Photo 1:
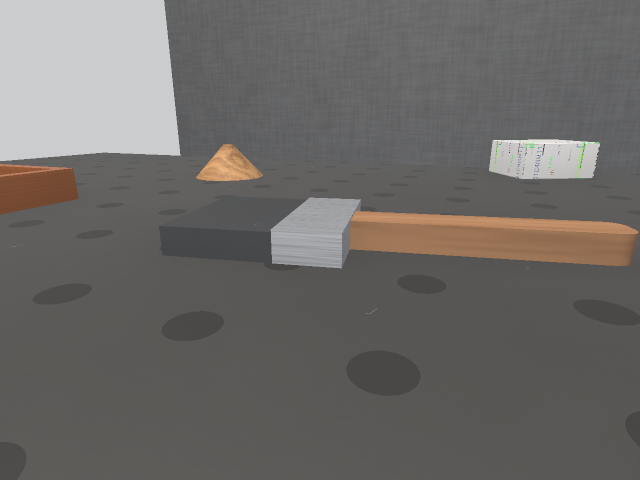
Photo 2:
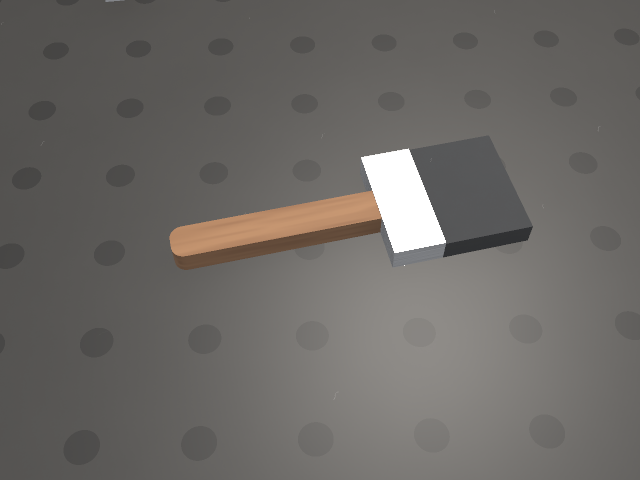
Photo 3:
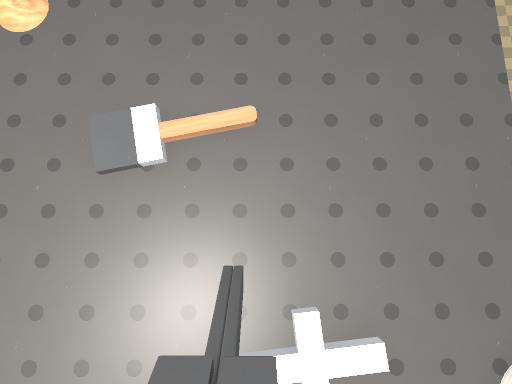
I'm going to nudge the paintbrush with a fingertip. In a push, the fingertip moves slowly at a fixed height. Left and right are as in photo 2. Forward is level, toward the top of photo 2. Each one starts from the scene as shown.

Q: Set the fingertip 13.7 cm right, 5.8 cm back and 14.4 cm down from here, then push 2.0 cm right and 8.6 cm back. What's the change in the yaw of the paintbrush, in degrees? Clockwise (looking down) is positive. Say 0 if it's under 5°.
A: 36

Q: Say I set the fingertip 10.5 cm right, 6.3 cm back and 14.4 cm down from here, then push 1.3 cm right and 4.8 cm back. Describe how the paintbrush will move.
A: It slides, and turns clockwise by about 15° (seen from above).

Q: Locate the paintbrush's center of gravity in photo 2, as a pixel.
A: [386, 209]
